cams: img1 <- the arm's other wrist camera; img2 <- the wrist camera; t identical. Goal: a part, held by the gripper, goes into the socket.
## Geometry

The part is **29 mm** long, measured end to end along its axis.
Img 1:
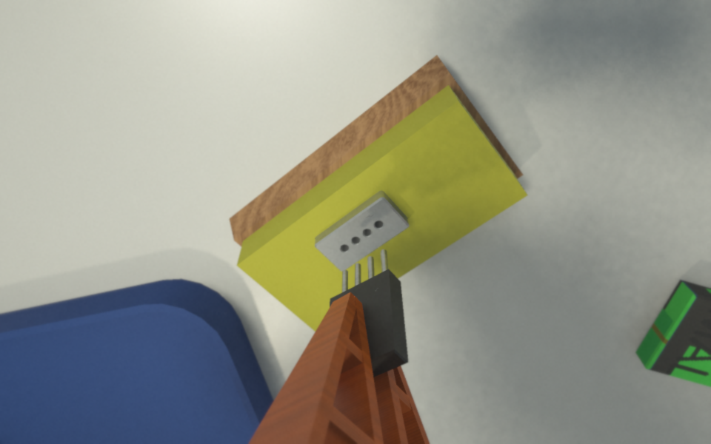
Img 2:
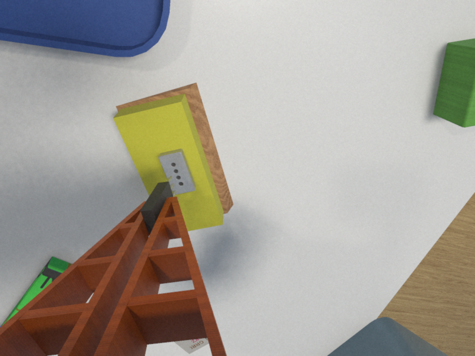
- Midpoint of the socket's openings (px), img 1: (361, 236)
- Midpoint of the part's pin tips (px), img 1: (364, 262)
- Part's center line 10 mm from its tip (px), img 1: (364, 295)
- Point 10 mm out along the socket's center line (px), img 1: (363, 261)
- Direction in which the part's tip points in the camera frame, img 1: [0.01, -0.62, 0.78]
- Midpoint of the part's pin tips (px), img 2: (173, 187)
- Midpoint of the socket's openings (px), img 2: (177, 174)
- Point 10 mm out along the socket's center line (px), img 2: (173, 186)
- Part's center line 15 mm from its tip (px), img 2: (163, 206)
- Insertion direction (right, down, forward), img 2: [-0.01, -0.52, 0.85]
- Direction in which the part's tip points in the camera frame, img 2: [0.09, -0.45, 0.89]
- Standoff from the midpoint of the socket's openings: 10.6 mm
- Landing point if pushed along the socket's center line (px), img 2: (177, 175)
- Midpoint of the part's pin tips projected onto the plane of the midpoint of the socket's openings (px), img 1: (361, 235)
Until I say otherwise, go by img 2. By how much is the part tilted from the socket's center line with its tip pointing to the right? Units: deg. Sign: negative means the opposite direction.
7
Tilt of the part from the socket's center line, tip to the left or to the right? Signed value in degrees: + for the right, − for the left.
7
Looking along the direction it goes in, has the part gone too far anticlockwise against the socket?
No
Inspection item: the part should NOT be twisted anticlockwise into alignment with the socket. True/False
False
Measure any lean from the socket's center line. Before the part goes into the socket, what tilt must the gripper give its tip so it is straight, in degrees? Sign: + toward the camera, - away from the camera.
+3°
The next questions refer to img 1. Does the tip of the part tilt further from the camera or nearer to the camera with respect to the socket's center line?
Nearer
